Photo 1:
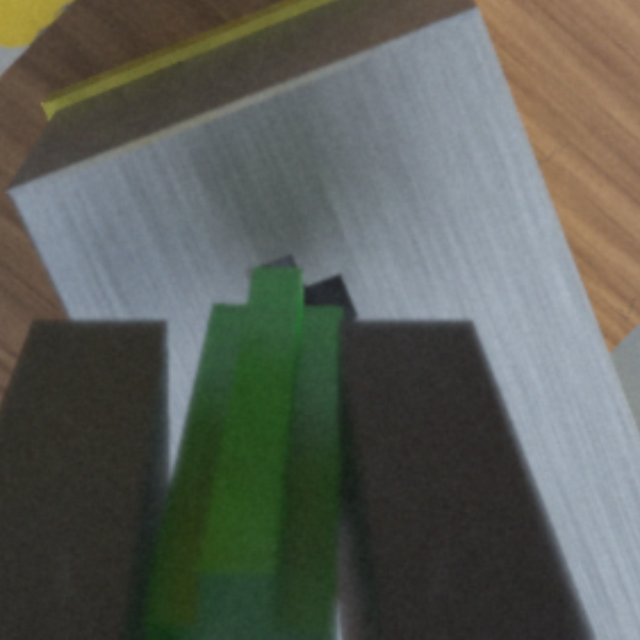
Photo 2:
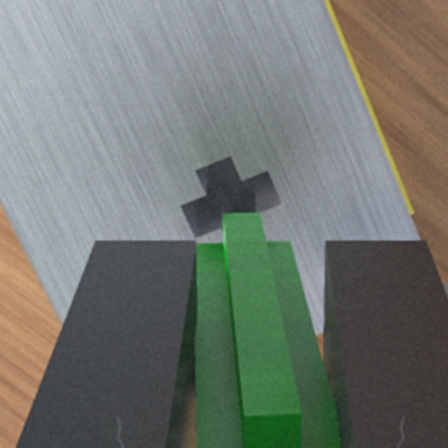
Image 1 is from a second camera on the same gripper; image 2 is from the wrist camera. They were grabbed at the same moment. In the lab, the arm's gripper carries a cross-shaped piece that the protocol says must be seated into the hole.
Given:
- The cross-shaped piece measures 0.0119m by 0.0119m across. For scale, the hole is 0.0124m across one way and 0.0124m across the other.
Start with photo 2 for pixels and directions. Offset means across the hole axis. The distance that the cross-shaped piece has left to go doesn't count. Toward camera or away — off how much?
3.4 mm away from the camera.
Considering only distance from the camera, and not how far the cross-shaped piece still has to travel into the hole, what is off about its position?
It is too far from the camera
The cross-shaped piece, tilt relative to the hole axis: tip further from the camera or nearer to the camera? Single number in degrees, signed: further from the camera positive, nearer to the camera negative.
1
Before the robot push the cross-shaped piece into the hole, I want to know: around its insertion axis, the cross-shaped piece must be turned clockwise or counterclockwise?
Counterclockwise
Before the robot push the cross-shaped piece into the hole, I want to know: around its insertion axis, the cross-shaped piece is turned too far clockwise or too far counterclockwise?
Too far clockwise
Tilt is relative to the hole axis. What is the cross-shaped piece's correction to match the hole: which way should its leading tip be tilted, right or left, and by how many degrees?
Right, 3 degrees
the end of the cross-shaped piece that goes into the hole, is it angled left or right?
left
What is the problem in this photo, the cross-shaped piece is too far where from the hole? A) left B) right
B
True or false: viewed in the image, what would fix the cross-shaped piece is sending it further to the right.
False
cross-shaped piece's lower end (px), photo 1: [277, 327]
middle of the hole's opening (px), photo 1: [291, 317]
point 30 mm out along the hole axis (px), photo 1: [291, 481]
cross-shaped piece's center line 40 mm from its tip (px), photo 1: [242, 614]
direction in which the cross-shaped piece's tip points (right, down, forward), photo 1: [0.07, -0.27, 0.96]
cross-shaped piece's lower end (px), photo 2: [242, 259]
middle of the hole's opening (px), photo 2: [231, 204]
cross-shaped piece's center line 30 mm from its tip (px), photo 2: [259, 388]
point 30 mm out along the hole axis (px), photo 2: [231, 313]
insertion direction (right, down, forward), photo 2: [-0.03, -0.23, 0.97]
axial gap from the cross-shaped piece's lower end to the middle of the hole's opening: 9.6 mm
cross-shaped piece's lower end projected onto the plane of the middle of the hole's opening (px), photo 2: [241, 228]
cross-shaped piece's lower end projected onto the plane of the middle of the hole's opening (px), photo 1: [278, 285]
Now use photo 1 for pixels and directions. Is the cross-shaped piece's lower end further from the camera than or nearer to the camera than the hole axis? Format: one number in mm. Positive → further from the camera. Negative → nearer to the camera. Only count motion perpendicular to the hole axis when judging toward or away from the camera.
-3.3
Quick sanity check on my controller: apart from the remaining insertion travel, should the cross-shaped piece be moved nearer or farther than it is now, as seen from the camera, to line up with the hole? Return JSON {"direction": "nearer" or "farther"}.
{"direction": "farther"}
